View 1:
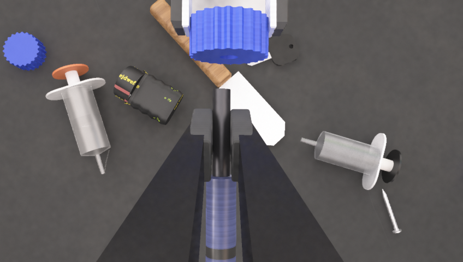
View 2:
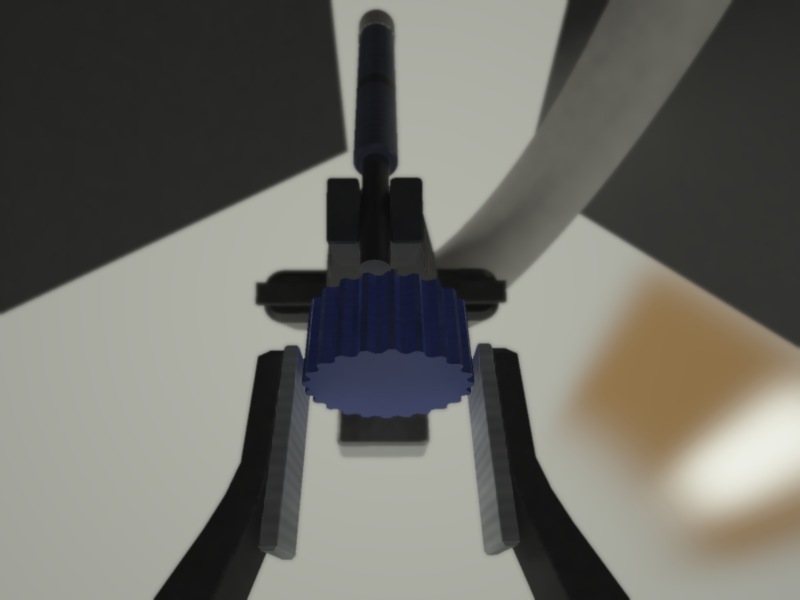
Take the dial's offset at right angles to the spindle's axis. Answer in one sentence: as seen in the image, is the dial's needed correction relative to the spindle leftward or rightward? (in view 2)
Its needed correction is leftward.

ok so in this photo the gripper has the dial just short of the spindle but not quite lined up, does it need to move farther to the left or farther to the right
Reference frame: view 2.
farther to the left

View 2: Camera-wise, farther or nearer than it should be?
Nearer

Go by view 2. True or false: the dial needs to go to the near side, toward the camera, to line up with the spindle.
False
